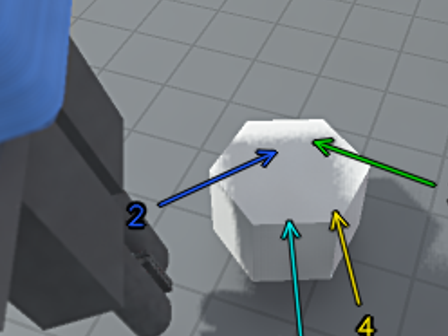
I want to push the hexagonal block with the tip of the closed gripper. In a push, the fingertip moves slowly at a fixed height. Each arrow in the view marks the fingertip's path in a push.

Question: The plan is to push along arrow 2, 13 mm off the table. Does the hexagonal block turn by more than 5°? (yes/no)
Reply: yes
